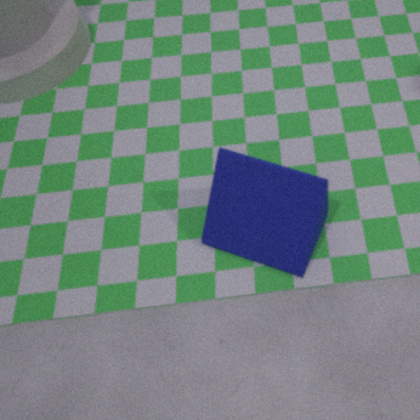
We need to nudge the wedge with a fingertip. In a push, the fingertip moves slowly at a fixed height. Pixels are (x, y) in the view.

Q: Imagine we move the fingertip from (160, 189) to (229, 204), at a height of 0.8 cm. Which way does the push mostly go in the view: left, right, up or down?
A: right

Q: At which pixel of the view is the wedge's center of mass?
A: (267, 209)

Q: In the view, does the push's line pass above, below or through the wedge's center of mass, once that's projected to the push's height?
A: Through it

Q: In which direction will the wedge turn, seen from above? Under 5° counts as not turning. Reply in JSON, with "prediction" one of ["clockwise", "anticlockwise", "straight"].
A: {"prediction": "straight"}
